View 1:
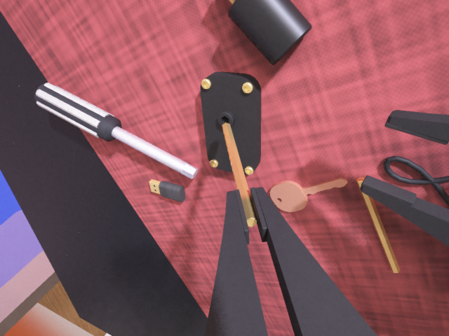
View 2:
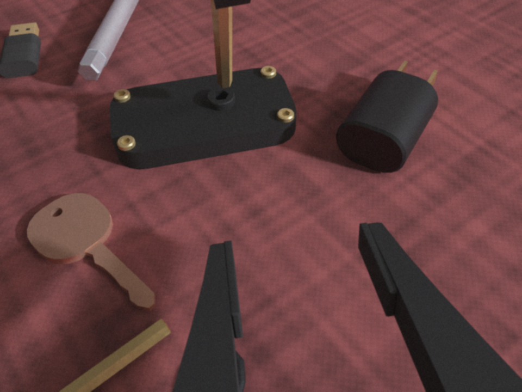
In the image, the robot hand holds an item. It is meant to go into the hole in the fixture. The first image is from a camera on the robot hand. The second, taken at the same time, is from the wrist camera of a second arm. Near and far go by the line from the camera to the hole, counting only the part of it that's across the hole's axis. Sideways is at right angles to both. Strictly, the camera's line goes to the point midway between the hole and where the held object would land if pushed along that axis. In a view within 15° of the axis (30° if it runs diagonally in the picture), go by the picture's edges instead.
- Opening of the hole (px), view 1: (225, 120)
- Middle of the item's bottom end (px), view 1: (226, 126)
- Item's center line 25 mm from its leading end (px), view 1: (231, 147)
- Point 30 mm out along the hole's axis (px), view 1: (203, 141)
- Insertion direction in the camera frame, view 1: [0.42, -0.53, 0.74]
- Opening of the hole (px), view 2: (220, 95)
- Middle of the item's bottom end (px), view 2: (224, 81)
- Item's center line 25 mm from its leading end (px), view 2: (223, 53)
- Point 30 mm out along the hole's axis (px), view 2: (213, 26)
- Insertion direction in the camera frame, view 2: [0.02, 0.64, 0.76]
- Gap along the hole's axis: 10.2 mm
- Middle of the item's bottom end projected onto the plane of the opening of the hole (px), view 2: (226, 103)
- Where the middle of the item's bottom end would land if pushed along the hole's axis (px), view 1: (232, 119)
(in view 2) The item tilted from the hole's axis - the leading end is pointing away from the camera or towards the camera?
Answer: Away
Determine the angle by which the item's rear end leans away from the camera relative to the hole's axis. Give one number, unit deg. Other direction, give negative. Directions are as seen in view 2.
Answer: -32
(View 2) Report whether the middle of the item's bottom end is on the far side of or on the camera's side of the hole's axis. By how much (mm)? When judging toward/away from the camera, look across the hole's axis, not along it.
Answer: 5.3 mm to the camera's side
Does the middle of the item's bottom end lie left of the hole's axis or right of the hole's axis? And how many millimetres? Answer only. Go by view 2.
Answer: 2.1 mm right
